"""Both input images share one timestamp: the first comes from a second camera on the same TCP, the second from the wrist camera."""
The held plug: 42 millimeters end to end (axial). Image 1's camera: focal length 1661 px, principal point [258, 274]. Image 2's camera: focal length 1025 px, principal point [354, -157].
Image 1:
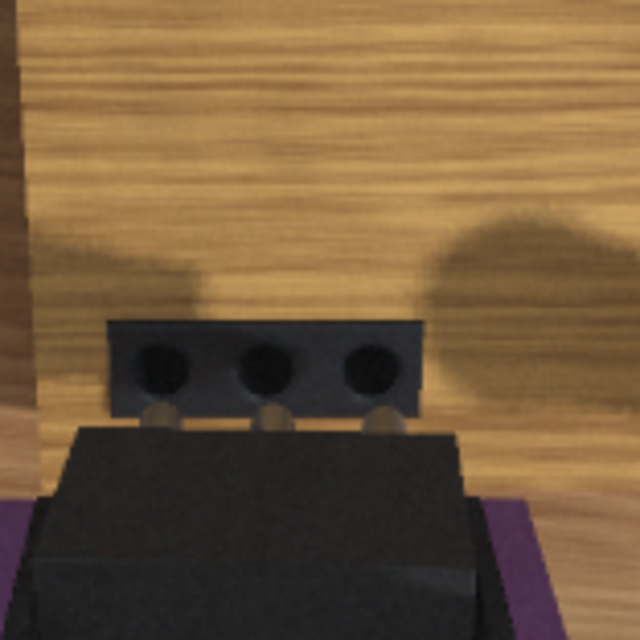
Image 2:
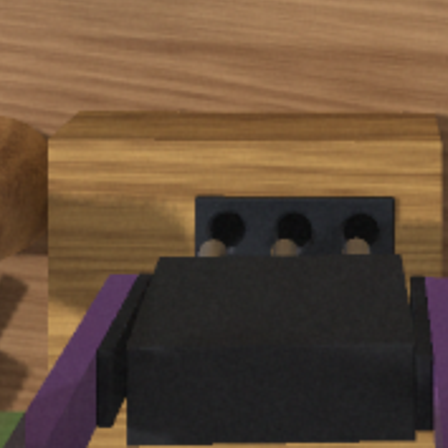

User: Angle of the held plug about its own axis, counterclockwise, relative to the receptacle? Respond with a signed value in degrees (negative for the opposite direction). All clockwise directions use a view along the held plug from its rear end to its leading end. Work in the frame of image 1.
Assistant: 0
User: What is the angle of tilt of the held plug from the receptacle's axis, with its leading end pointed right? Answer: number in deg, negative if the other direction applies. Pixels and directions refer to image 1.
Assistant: 3
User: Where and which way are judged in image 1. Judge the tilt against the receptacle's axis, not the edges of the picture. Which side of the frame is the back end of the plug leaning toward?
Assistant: Left
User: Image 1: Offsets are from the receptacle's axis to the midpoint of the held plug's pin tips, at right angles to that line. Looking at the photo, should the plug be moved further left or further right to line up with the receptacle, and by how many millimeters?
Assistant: Further left, 1 mm
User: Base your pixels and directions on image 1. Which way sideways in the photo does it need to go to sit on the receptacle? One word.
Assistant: left
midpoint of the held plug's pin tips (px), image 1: [272, 424]
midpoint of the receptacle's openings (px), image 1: [265, 374]
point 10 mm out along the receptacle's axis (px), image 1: [265, 412]
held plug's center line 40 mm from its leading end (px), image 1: [253, 620]
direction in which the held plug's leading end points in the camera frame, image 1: [0.05, -0.33, 0.94]
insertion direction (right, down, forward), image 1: [0.00, -0.37, 0.93]
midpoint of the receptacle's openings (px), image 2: [294, 232]
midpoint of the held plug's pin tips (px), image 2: [284, 252]
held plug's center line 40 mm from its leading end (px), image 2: [272, 387]
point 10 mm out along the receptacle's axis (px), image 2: [289, 254]
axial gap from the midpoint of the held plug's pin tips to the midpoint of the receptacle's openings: 11 mm
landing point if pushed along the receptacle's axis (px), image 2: [290, 227]
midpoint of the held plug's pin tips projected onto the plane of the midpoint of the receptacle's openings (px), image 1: [271, 380]
